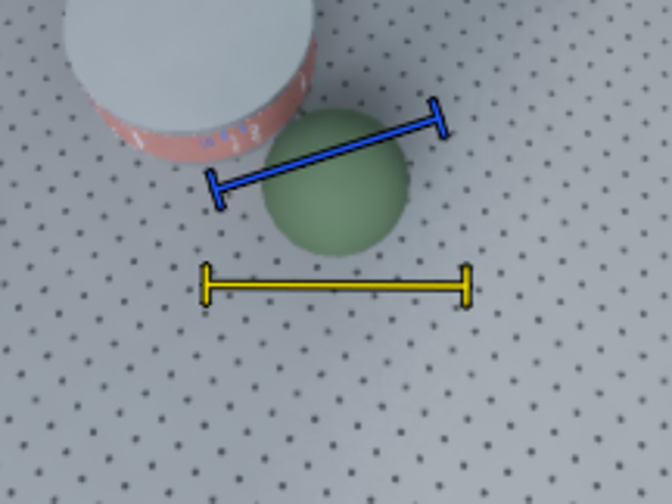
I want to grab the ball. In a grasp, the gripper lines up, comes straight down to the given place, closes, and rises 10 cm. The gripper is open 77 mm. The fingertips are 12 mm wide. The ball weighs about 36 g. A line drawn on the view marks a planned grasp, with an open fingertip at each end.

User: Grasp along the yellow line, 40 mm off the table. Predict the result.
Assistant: The fingers miss it, and close on air.
